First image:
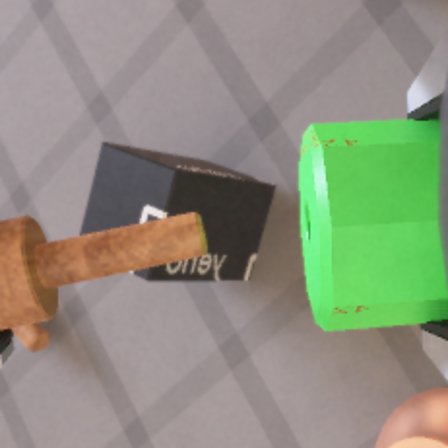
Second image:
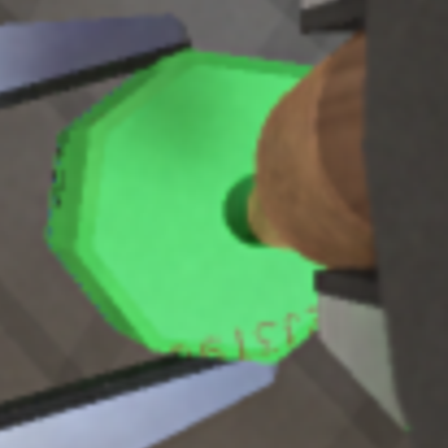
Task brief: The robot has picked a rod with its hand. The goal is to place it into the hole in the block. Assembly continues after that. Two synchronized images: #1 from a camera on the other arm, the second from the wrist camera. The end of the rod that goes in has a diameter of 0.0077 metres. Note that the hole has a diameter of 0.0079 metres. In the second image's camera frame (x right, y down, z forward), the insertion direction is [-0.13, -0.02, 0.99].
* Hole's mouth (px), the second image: (259, 209)
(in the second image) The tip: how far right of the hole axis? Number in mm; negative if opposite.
-1.7
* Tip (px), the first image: (203, 233)
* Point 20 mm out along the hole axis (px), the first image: (193, 230)
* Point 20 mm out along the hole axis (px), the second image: (304, 213)
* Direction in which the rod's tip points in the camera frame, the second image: [-0.13, 0.12, 0.98]
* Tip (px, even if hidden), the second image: (283, 212)
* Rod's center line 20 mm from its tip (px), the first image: (87, 257)
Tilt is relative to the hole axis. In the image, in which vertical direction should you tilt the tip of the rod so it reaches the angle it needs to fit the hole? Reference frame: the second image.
Up
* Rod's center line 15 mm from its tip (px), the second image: (319, 191)
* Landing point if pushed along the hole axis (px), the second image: (244, 209)
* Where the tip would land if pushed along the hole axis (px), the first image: (308, 226)
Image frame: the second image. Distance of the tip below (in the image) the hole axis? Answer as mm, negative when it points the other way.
-0.1
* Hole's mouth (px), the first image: (307, 223)
